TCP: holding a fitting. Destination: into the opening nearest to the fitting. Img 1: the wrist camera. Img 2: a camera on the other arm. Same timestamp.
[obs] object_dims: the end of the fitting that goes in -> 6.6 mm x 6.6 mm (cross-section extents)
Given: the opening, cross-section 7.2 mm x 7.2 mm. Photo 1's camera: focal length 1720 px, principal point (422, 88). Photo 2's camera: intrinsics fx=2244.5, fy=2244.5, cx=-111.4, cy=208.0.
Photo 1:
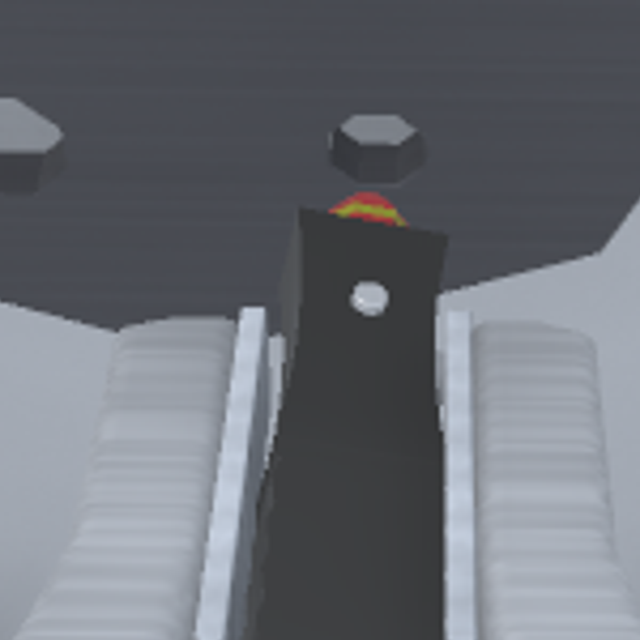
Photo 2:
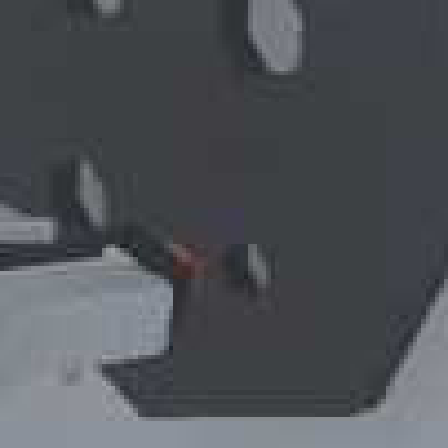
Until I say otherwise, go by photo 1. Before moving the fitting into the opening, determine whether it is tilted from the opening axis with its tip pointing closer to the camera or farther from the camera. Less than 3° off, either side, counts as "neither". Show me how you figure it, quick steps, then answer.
Tip at (366, 208)
30 mm back along its center line: (346, 537)
If it were straight, that would be at (346, 579)
The difference has a component of 38.1 px closer to the camera
At about 9.46 px/mm, that's 38.1 / 9.46 = 4.0 mm
Its tail end leans asin(4.0 / 30) = 8° that way, so its tip points farther from the camera
Final answer: farther

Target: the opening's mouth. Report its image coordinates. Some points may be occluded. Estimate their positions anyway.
(376, 152)

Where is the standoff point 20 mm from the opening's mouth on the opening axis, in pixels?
(366, 362)

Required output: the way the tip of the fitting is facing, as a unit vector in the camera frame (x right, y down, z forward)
[0.01, -0.57, 0.82]

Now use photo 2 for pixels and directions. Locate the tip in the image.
(192, 270)

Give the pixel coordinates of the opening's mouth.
(242, 270)

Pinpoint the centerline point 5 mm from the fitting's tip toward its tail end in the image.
(160, 274)

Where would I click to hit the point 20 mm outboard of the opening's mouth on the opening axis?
(110, 311)

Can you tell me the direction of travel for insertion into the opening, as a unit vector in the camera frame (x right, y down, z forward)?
[0.81, -0.21, 0.55]

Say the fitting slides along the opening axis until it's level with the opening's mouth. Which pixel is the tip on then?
(240, 256)

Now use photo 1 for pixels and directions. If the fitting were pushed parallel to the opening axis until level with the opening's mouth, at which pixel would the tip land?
(370, 136)
